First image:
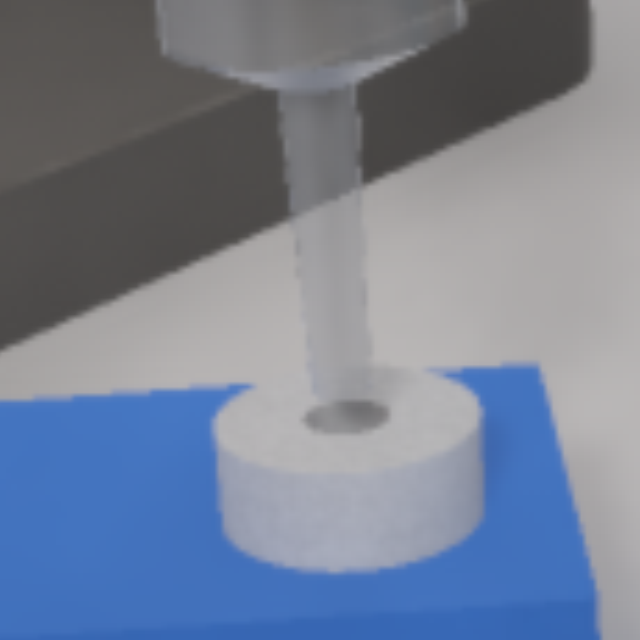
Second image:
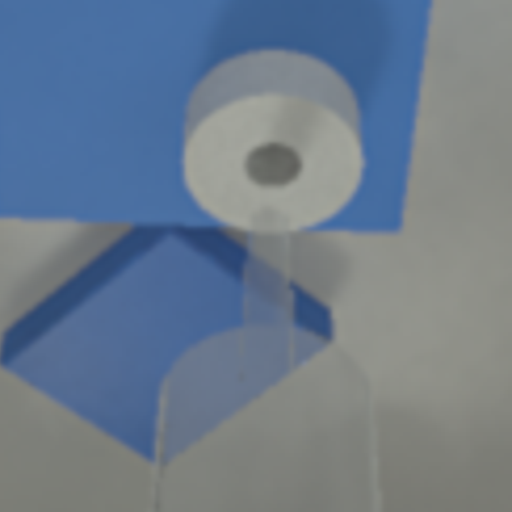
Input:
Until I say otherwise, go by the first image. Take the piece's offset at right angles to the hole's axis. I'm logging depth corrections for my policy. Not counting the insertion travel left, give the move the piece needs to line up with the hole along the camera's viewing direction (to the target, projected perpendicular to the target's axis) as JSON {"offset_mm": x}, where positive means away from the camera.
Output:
{"offset_mm": 4}
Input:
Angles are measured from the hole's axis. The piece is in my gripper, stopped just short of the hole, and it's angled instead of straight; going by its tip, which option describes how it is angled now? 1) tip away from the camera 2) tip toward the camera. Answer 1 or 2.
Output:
2
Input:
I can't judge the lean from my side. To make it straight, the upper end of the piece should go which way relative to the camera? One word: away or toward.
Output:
toward
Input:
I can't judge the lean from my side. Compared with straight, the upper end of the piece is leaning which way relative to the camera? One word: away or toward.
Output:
away
